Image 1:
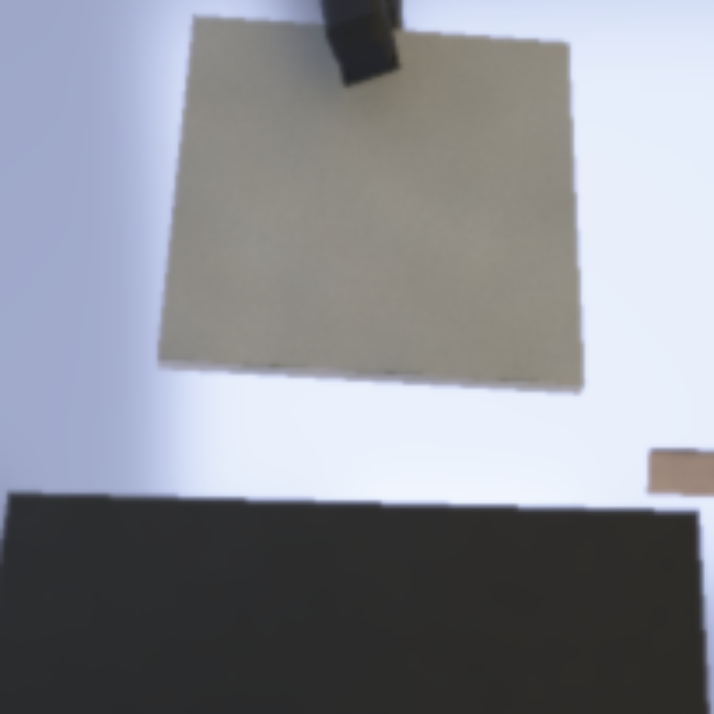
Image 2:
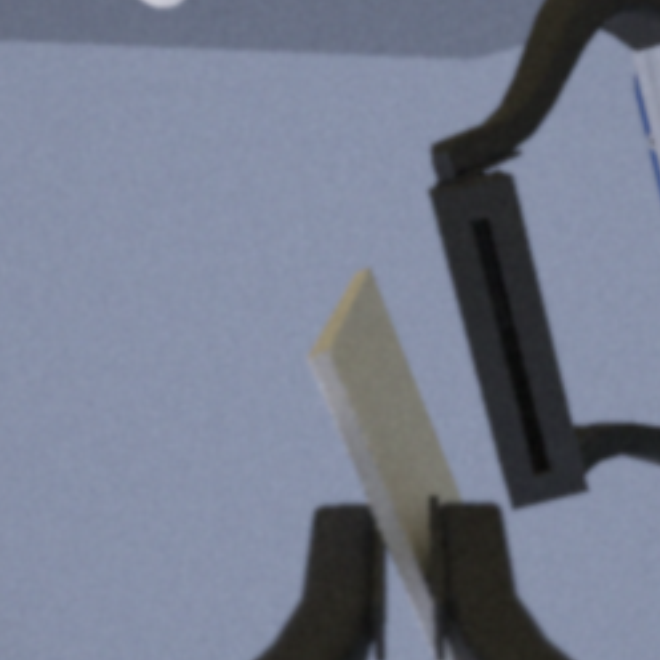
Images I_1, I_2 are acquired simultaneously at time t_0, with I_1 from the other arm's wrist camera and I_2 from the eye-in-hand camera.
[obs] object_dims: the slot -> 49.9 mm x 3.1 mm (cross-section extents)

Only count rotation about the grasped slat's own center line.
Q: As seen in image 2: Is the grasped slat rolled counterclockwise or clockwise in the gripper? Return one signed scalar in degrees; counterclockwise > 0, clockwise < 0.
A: 20
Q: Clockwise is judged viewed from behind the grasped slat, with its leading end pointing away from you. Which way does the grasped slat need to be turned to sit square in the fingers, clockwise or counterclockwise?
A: clockwise
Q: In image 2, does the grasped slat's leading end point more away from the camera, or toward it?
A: away
